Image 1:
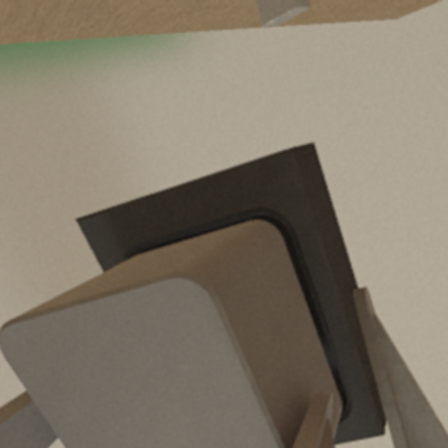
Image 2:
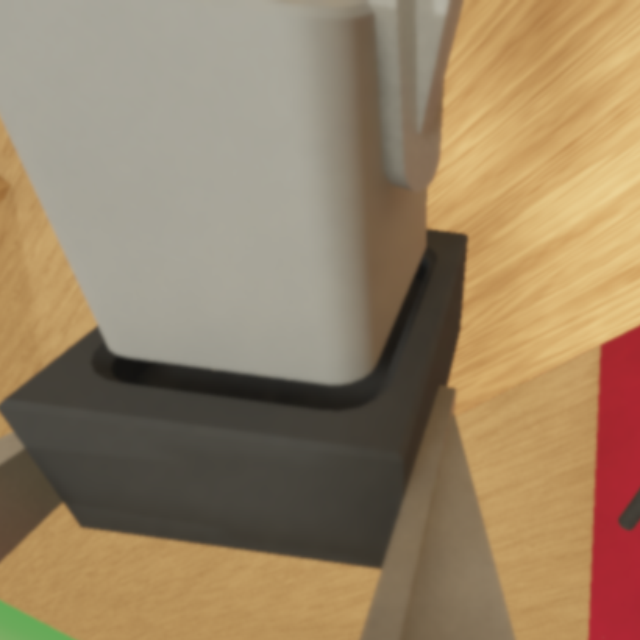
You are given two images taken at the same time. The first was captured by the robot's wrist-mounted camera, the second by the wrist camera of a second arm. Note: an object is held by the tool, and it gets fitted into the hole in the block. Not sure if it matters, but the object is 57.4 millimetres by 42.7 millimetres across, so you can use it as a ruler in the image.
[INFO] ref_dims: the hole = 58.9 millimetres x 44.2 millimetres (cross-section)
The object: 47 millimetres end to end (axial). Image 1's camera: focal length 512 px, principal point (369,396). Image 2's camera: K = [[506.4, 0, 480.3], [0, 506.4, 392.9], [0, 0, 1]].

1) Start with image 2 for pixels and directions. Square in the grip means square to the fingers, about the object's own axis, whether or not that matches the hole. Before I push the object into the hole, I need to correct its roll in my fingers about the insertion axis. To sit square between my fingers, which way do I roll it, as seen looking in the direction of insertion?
Clockwise
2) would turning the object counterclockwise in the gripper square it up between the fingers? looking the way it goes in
no
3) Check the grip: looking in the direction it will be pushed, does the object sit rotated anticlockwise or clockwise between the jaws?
It sits rotated anticlockwise between the jaws.
